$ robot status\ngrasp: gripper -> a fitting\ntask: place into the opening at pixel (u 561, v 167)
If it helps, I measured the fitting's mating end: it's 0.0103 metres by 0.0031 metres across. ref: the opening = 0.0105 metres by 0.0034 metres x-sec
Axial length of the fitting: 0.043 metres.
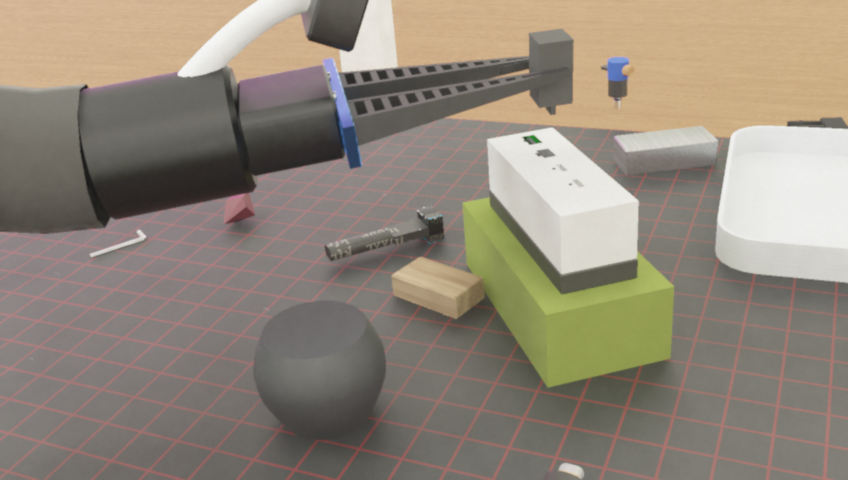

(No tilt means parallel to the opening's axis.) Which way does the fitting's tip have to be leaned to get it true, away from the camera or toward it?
Toward

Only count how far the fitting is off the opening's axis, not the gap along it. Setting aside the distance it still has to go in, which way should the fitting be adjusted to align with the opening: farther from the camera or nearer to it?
Nearer

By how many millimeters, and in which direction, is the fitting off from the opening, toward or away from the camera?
13.1 mm away from the camera

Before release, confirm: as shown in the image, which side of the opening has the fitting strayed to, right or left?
Left
